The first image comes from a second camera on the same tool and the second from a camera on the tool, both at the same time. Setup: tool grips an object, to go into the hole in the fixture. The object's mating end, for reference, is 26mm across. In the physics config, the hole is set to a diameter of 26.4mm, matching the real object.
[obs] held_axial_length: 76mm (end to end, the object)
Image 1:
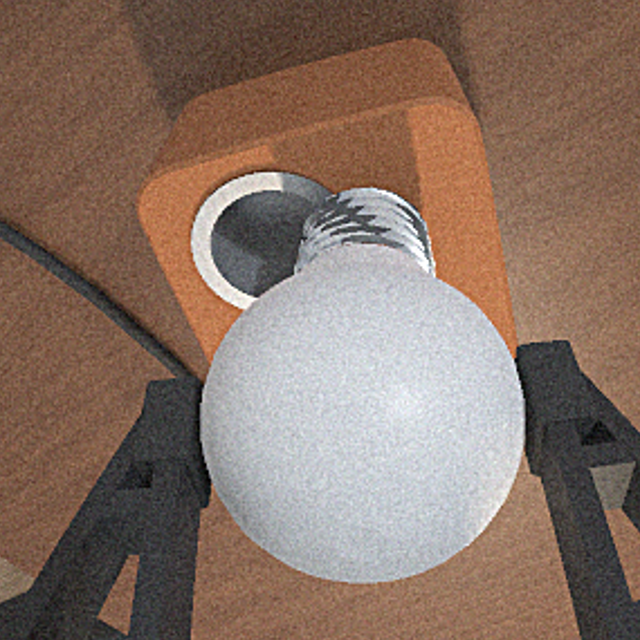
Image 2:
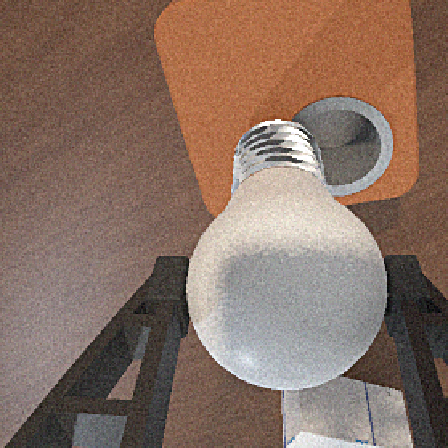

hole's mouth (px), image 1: (273, 248)
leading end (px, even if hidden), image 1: (365, 243)
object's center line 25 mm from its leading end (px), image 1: (364, 309)
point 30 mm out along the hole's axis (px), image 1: (260, 338)
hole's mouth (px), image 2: (338, 149)
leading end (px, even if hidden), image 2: (276, 154)
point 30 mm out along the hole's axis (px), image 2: (350, 204)
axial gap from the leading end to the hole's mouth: 2.4 mm
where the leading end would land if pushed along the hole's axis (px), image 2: (276, 150)
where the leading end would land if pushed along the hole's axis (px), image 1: (364, 237)
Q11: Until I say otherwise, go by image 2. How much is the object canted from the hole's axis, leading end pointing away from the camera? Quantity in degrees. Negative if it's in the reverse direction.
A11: -4
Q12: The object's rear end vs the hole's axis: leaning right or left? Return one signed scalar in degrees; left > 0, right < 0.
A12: -1
